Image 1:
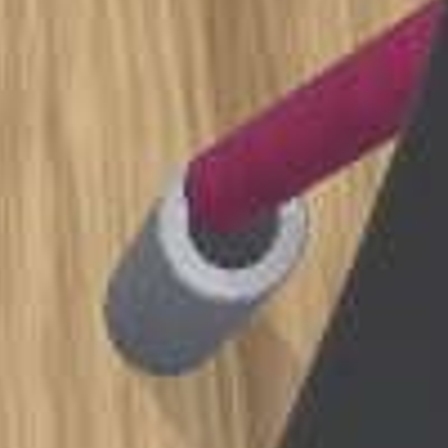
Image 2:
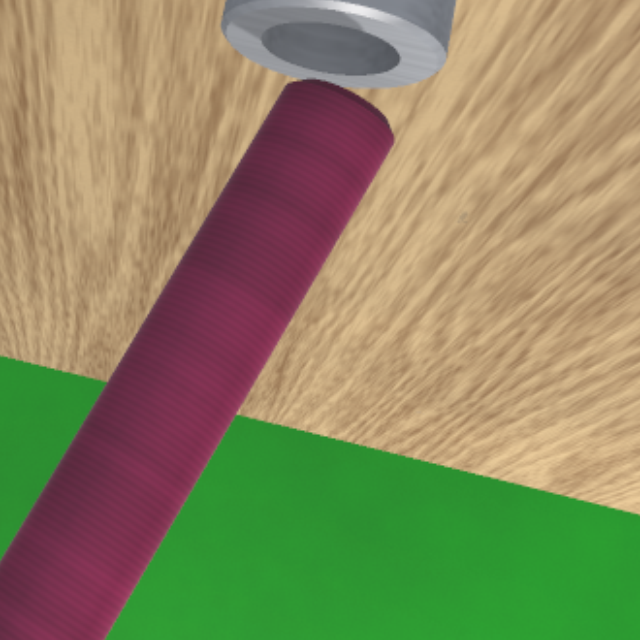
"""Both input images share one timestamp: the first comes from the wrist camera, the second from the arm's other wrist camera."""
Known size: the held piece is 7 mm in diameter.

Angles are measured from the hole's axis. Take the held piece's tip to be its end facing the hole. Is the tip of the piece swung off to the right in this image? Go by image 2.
Yes.
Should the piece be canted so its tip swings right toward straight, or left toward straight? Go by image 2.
Left
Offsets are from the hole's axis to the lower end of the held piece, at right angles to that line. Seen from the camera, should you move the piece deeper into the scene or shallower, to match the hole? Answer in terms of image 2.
Shallower
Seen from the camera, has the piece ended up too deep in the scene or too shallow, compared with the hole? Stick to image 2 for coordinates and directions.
Too deep
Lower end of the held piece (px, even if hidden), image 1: [218, 192]
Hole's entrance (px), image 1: [233, 219]
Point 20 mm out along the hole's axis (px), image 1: [274, 166]
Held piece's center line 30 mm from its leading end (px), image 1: [395, 81]
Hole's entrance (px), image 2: [329, 49]
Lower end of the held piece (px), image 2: [344, 105]
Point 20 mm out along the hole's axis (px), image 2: [266, 376]
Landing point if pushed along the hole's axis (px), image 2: [352, 65]
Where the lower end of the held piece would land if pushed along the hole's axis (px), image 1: [213, 198]
